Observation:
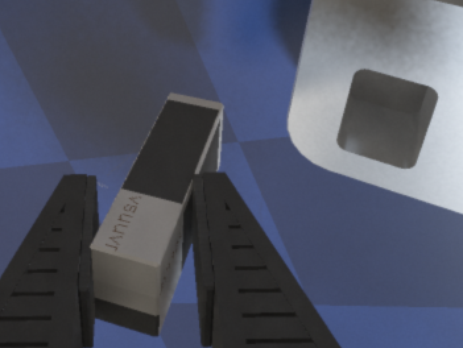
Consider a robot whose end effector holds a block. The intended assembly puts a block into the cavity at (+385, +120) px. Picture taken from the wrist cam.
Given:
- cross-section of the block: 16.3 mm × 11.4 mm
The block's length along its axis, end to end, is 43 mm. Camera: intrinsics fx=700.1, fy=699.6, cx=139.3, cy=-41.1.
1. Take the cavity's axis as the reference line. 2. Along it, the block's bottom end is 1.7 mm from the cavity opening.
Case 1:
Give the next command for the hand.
Swing the block's back end 3 deg left and 2 deg farther from the camera, pivoting on its tip. Twist it 5 deg clockwise, as seen from its back end. Shift the block 33.4 mm right and 18.0 mm closer to the camera. Then guide it straight in.
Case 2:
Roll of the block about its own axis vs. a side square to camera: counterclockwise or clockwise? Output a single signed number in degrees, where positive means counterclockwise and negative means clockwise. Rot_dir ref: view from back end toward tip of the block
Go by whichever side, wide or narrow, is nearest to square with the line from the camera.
16
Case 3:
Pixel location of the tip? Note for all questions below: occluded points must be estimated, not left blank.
(195, 128)
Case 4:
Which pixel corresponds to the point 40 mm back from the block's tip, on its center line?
(130, 280)
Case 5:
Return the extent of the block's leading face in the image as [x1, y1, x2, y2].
[170, 93, 221, 163]
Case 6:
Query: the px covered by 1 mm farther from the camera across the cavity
4.4
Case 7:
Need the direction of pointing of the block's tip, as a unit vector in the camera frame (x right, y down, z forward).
[0.33, -0.40, 0.86]
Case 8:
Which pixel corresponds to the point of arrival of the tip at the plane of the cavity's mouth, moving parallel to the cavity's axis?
(197, 123)
